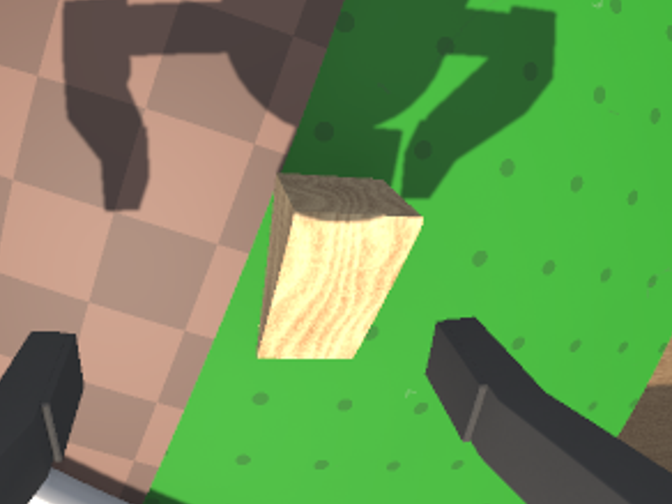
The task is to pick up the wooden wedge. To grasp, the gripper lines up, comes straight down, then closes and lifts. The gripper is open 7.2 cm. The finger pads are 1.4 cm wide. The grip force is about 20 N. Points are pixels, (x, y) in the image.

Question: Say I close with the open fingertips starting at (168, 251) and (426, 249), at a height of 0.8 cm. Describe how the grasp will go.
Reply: It's held firmly, and lifts cleanly.
